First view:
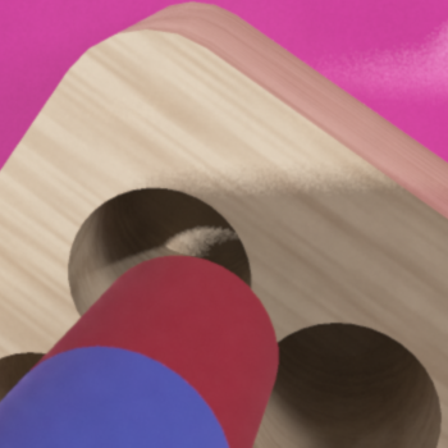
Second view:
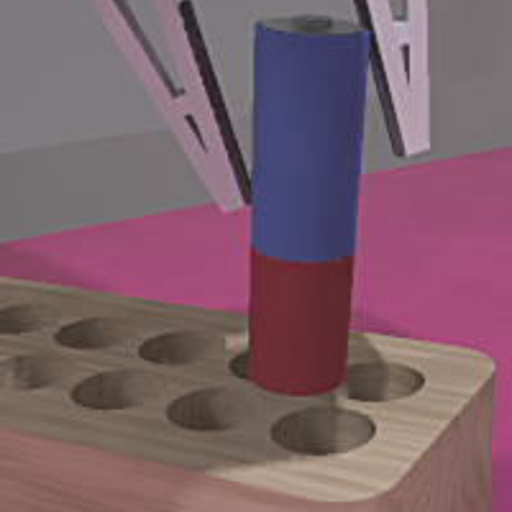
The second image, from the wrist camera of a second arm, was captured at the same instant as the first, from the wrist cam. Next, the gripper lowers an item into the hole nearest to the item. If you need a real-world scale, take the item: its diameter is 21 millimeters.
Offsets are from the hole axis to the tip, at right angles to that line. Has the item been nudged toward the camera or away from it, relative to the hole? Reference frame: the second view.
Away from it

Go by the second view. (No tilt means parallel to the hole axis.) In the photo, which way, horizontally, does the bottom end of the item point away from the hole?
Left

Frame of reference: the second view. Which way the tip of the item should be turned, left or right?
It should be turned to the right.

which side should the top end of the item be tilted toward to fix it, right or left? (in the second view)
left

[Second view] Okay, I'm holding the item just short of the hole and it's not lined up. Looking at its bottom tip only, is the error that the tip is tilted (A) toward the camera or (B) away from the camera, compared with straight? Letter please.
B

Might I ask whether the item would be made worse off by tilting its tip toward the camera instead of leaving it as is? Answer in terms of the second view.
No

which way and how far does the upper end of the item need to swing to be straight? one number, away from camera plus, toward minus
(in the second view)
+2°

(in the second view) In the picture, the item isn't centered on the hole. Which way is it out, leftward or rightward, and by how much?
Leftward, 5.1 mm
